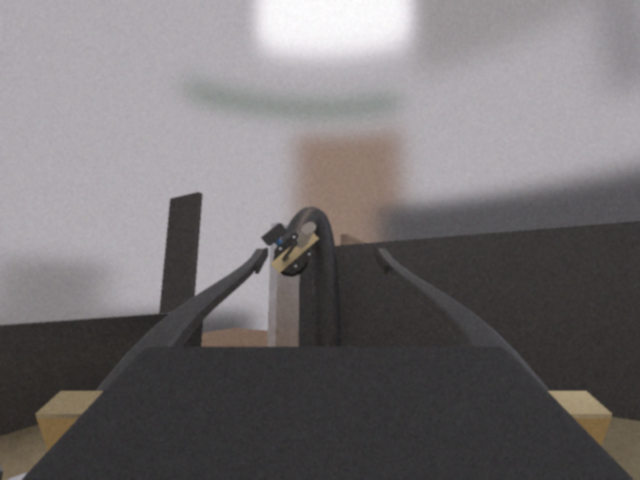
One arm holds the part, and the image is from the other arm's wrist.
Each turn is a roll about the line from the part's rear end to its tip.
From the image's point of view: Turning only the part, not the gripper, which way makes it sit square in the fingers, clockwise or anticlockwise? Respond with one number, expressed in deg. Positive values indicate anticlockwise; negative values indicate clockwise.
+9

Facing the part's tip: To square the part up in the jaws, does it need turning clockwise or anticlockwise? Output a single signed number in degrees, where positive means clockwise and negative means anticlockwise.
-9

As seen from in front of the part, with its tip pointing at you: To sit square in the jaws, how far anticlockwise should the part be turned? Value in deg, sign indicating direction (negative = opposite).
+9

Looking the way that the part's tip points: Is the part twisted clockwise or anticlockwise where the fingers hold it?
anticlockwise
